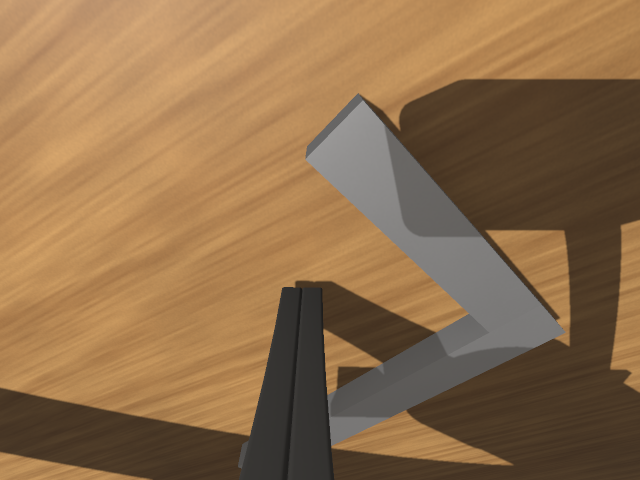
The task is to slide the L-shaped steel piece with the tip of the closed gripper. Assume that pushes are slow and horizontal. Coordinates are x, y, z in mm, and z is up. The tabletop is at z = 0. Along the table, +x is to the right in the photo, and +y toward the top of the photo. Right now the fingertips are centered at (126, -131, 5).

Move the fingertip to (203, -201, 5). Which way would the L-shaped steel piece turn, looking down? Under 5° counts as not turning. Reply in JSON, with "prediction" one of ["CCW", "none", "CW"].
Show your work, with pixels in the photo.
The push goes from (302, 302) to (471, 413).
In the photo, it goes mostly right.
The center of mass is at (384, 357).
The push's line passes through the center of mass.
Pushing right, through the center of mass, slides it with almost no turn.
Answer: {"prediction": "none"}
